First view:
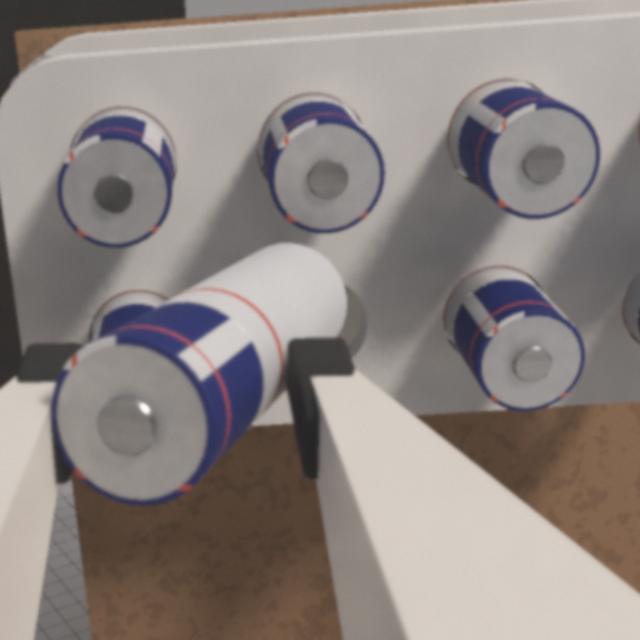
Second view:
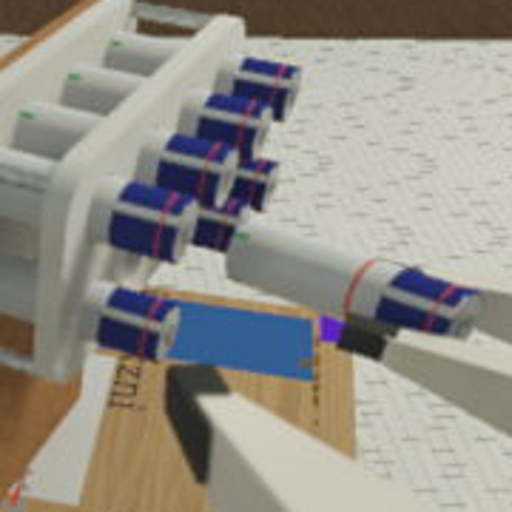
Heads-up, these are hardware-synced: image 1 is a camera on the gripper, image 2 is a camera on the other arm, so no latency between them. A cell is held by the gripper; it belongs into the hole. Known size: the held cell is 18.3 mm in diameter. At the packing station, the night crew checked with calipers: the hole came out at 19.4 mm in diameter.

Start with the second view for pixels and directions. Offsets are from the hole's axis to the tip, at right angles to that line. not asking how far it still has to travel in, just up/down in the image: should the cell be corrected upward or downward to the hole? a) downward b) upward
a

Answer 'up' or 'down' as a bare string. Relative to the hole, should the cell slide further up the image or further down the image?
down

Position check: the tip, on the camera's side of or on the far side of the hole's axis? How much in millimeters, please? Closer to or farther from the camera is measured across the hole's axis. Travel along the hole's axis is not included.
camera's side, 15.3 mm

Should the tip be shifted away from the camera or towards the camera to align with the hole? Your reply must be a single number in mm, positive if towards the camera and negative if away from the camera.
-15.3

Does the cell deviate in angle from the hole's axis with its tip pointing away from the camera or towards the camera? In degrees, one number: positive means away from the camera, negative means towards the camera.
20

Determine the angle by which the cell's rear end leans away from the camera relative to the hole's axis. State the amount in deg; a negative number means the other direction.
-20

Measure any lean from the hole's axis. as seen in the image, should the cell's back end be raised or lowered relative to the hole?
it should be raised.
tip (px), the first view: [288, 302]
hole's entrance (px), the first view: [316, 327]
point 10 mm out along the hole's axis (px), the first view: [322, 345]
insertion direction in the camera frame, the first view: [0.00, -0.40, 0.92]
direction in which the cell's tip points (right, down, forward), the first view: [0.33, -0.28, 0.90]
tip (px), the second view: [243, 250]
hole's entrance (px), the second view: [134, 257]
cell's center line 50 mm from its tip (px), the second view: [405, 306]
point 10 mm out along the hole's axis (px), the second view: [163, 265]
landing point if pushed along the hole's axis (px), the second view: [130, 220]
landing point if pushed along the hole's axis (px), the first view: [273, 242]
